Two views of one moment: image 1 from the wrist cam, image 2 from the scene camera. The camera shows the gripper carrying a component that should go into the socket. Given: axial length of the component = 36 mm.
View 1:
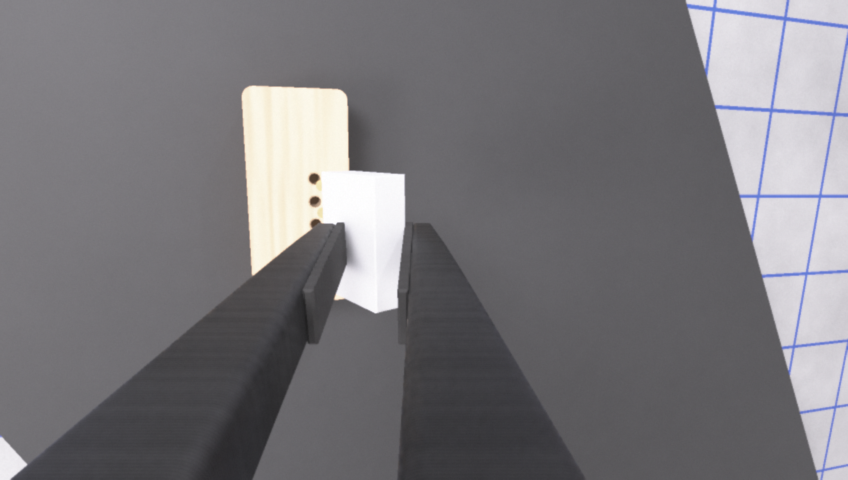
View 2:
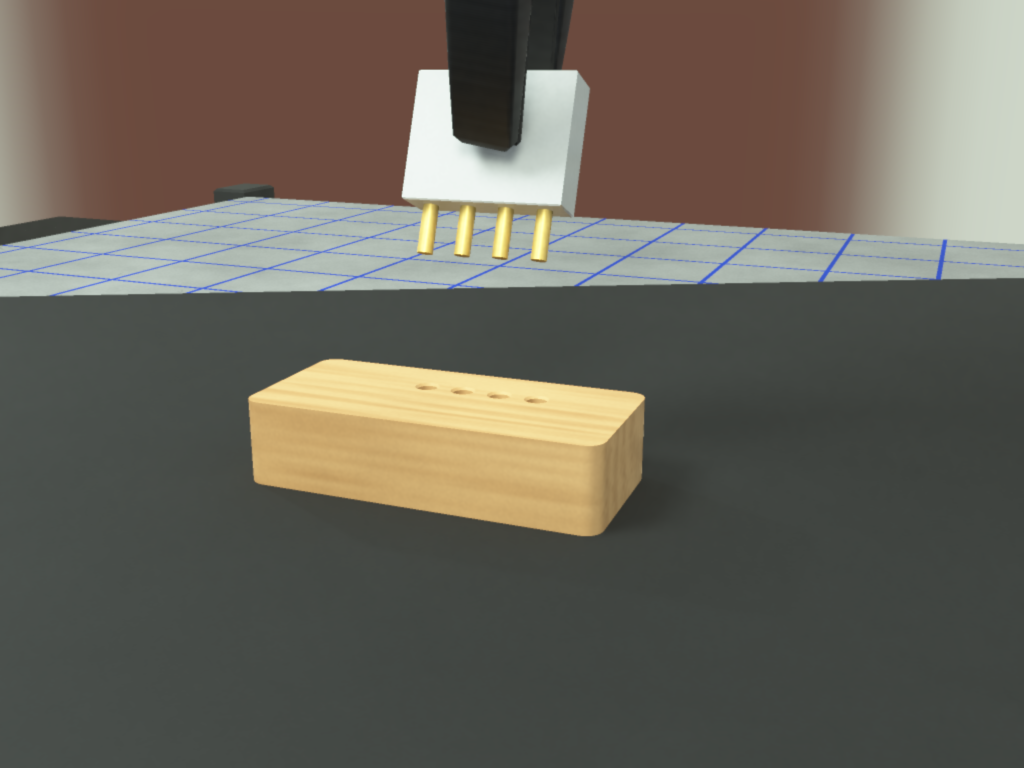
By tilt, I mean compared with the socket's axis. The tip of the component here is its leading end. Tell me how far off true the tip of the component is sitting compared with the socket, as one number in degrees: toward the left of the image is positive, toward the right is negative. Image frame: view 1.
22°
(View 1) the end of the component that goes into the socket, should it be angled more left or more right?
right
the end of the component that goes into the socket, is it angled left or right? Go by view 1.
left
